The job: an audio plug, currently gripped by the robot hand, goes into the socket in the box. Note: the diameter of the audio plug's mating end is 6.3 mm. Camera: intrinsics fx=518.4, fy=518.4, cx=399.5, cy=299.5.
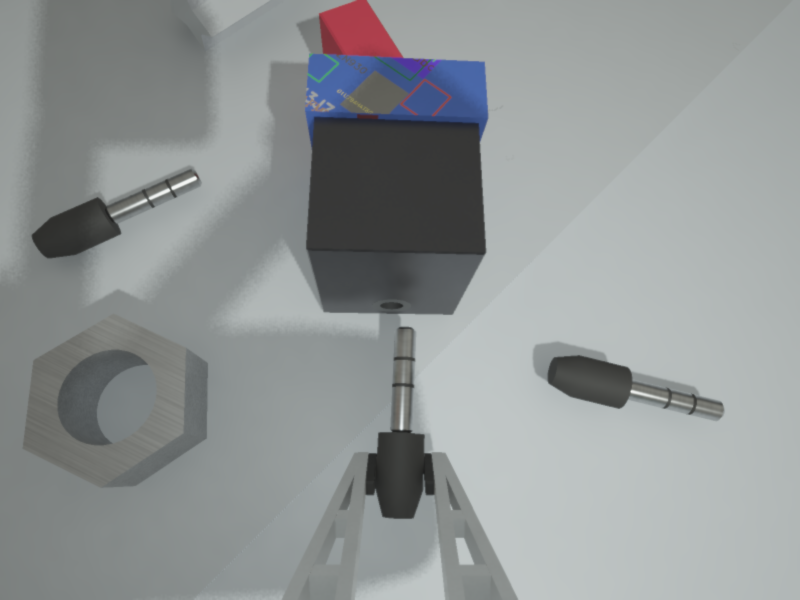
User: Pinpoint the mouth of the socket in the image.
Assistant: [391, 305]
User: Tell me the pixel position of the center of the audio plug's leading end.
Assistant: [405, 328]
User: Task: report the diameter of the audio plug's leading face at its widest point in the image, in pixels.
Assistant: 15 px
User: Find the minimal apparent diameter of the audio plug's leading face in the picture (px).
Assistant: 4 px
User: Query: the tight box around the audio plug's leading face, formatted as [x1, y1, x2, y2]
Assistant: [398, 326, 413, 330]
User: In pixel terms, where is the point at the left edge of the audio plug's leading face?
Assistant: [398, 327]
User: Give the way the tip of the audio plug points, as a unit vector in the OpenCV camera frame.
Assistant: [0.04, -0.95, 0.30]
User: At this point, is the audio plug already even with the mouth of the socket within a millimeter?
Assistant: No
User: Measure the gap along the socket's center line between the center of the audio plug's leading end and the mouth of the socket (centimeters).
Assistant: 0.7 cm
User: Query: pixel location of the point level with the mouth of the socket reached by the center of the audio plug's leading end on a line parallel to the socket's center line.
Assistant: [405, 304]
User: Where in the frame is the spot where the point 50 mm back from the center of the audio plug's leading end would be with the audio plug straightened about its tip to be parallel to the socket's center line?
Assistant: [406, 512]
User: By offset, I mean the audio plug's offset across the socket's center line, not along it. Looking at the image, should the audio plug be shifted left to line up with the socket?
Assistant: Yes
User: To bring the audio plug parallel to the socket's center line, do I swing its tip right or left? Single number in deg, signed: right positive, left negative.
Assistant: -2.4
